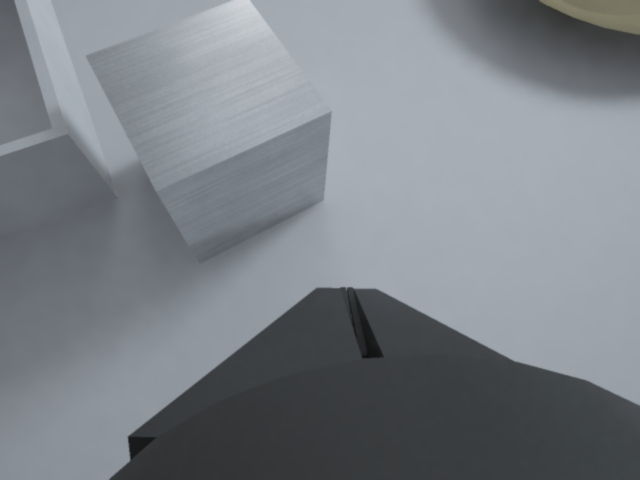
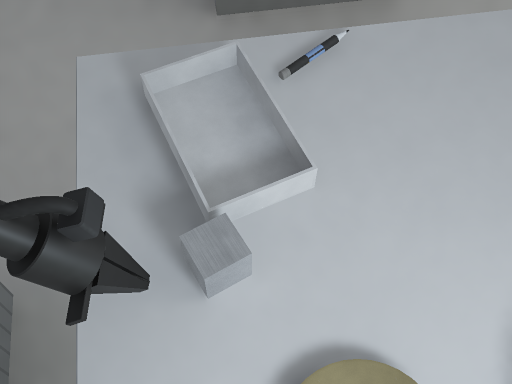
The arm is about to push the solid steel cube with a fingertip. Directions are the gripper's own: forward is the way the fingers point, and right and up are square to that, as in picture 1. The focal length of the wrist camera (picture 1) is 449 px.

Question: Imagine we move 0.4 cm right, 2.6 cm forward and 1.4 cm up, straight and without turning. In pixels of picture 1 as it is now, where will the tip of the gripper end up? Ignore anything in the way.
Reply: (355, 229)

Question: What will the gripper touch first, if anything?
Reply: Nothing

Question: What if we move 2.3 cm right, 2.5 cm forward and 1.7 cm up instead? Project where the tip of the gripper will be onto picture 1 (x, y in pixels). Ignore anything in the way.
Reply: (417, 223)

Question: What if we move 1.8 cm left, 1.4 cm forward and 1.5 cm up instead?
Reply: (278, 237)
